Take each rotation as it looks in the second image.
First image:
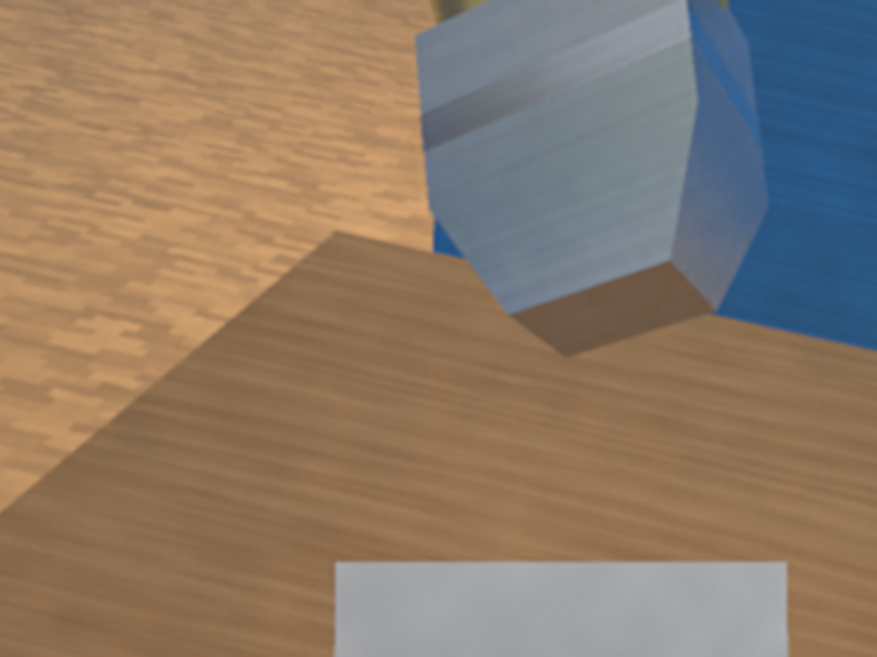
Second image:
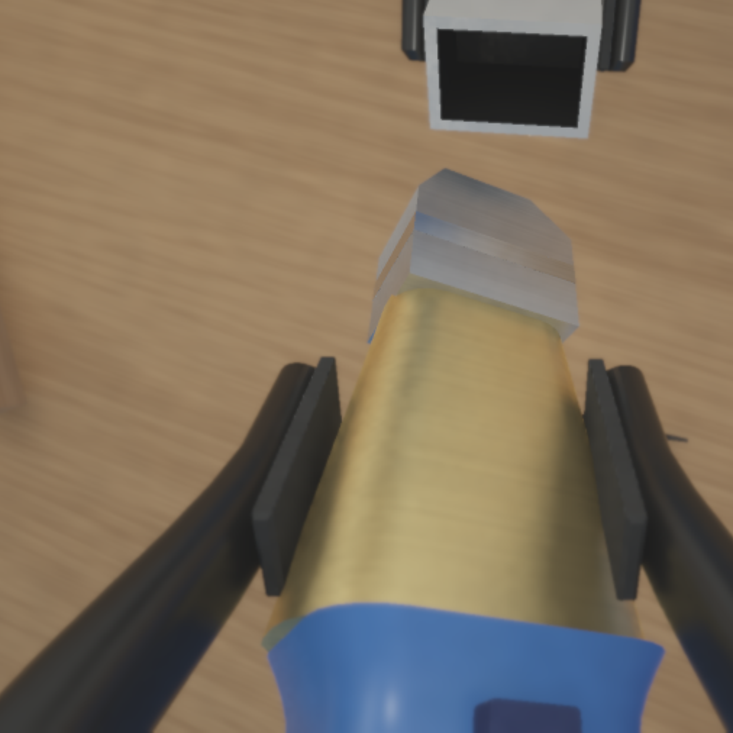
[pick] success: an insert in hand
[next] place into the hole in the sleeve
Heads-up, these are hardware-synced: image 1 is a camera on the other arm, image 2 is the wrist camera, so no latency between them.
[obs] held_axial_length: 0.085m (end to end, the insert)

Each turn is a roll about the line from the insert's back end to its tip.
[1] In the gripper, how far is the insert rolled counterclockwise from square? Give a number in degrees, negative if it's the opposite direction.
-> -26.0
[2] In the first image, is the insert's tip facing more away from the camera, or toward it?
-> Toward
